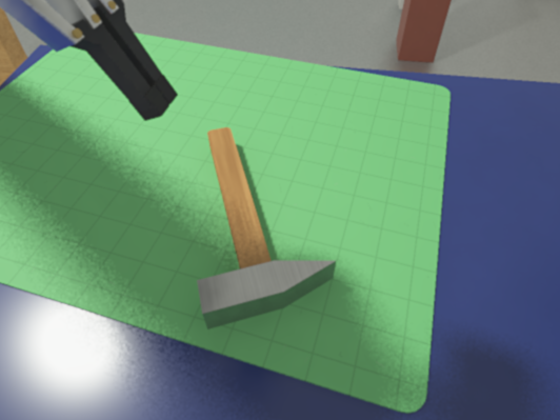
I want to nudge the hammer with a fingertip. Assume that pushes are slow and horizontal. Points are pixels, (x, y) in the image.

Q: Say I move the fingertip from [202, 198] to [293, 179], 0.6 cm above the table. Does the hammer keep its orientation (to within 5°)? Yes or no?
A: No
